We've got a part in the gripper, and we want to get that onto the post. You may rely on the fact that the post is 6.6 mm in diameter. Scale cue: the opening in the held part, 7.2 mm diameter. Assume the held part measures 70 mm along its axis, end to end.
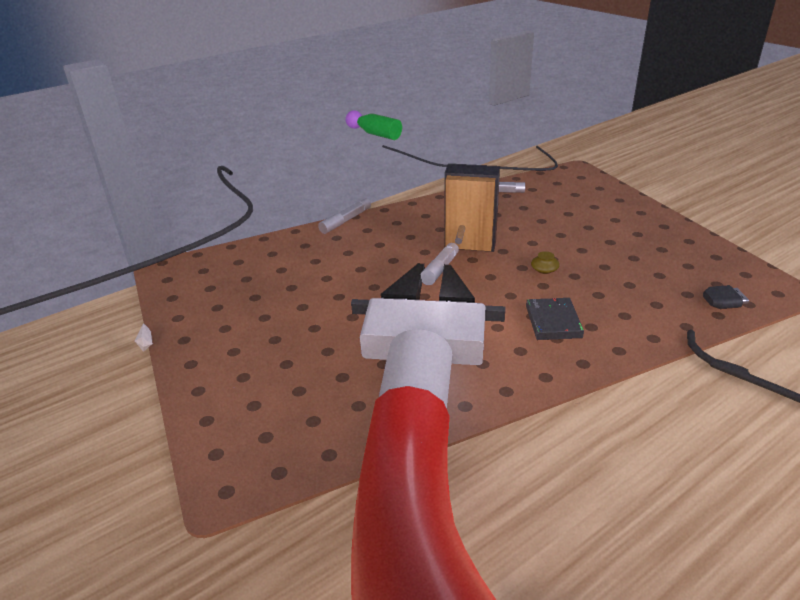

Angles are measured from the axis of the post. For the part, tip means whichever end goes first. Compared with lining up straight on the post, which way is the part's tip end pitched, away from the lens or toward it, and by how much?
Away from the lens, 8°
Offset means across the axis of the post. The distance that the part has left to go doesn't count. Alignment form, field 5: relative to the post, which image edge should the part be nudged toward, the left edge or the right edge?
Right edge
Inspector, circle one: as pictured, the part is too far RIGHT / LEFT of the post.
Left
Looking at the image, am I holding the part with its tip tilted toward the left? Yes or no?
No
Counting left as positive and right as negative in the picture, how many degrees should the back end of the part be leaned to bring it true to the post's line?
-11°
